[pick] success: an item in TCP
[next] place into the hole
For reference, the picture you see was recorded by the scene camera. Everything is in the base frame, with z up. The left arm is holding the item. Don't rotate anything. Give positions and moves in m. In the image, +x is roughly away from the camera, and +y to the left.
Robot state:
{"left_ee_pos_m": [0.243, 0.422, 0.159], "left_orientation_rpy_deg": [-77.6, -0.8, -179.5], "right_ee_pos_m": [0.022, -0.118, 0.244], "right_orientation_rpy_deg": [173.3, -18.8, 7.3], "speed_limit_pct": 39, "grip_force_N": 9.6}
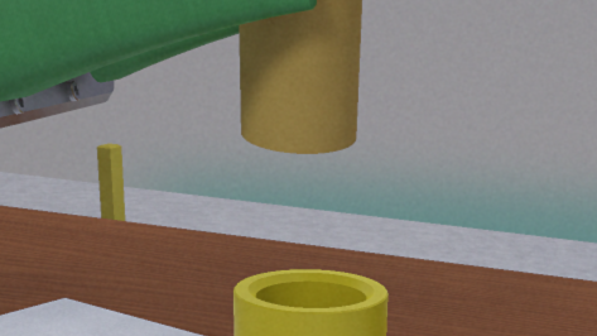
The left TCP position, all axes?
[0.243, 0.422, 0.159]
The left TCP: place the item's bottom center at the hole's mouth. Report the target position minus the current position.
[0.005, -0.003, -0.041]
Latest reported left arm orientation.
[-77.6, -0.8, -179.5]
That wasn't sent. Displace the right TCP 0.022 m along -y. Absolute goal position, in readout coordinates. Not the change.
[0.022, -0.140, 0.244]
